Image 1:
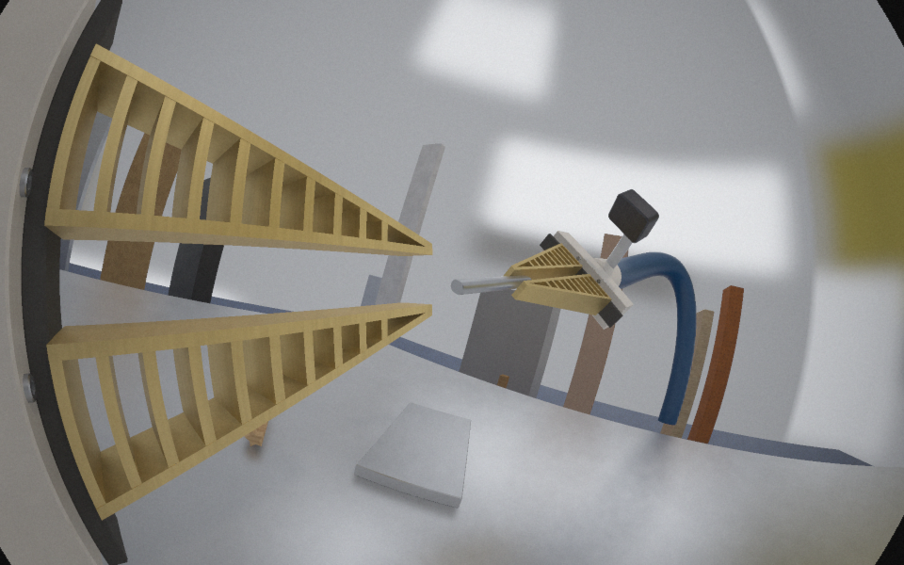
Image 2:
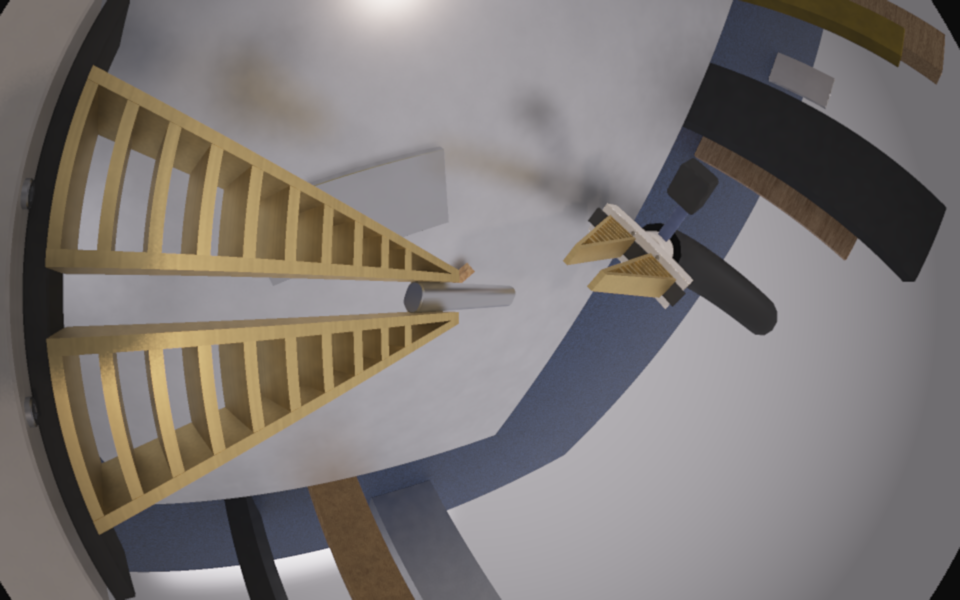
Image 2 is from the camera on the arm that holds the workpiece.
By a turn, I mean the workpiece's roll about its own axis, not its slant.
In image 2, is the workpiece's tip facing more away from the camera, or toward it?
away
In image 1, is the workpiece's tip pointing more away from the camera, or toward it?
toward
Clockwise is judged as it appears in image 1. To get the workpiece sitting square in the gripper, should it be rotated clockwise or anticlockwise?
clockwise
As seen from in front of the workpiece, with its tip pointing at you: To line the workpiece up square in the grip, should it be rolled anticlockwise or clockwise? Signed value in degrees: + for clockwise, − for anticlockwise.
+25
